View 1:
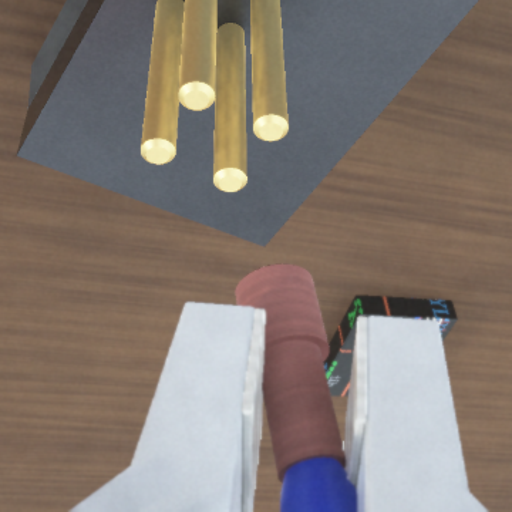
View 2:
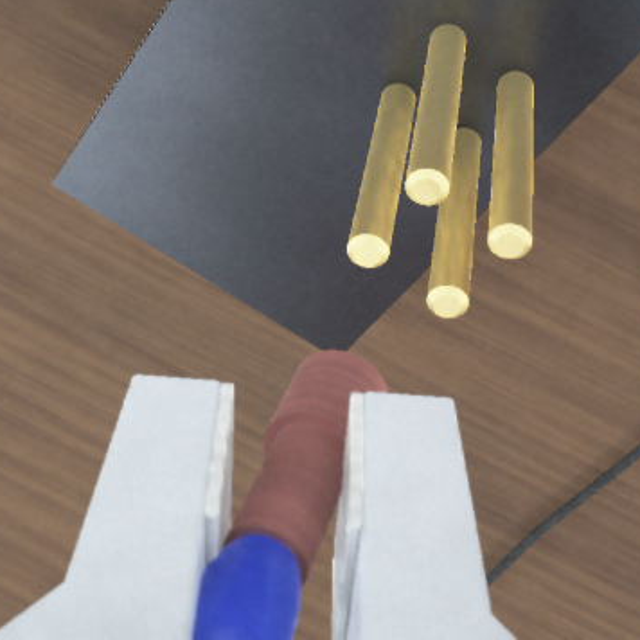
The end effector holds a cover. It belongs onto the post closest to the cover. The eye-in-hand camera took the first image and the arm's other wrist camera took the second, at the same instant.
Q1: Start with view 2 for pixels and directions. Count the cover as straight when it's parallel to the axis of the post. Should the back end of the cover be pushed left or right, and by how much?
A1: Right, 8°
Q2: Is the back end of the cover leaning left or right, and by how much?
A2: Left, 8°
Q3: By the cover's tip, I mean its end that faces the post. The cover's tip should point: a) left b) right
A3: a
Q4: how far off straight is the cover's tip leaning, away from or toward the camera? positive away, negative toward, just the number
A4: +4°
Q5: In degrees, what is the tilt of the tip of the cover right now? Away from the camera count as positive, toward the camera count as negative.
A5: +4°
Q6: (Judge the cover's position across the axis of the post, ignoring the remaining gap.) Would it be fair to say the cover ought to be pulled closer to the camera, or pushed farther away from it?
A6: pushed
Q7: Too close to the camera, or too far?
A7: Too close.
